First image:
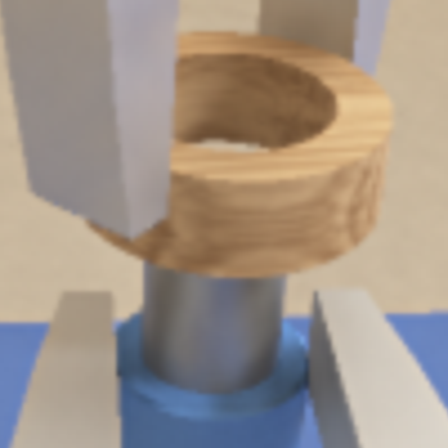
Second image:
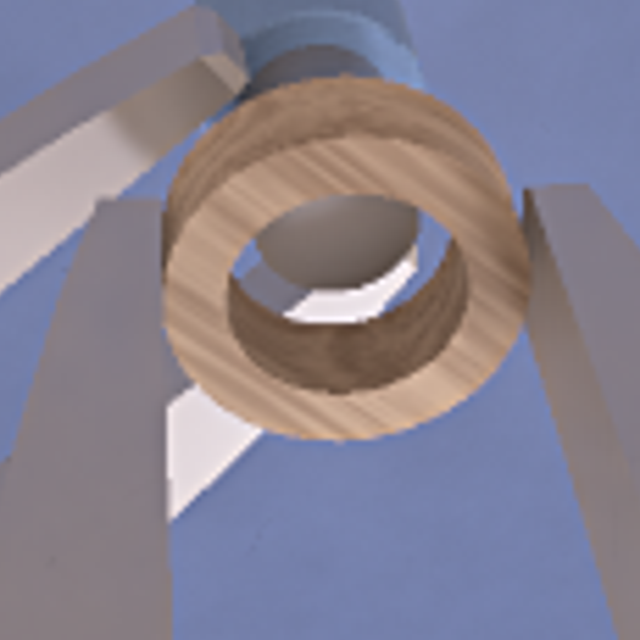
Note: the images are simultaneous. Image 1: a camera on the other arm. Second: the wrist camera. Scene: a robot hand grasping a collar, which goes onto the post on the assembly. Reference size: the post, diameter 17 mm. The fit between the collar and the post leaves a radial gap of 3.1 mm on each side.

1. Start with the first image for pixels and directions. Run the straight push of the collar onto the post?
Yes. It's lined up and straight, so push it straight on.
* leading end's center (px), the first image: (226, 191)
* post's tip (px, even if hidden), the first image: (221, 191)
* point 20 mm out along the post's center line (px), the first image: (232, 31)
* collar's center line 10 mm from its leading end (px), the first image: (232, 113)
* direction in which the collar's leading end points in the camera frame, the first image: [-0.01, 0.88, 0.48]
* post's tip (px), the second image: (337, 222)
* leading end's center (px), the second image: (336, 229)
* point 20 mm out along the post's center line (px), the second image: (358, 340)
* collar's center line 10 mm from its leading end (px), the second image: (346, 286)
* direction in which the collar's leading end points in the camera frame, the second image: [-0.02, -0.46, 0.89]
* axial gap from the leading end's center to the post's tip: 0 mm
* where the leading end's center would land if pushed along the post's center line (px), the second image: (336, 228)
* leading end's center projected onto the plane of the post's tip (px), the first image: (226, 193)
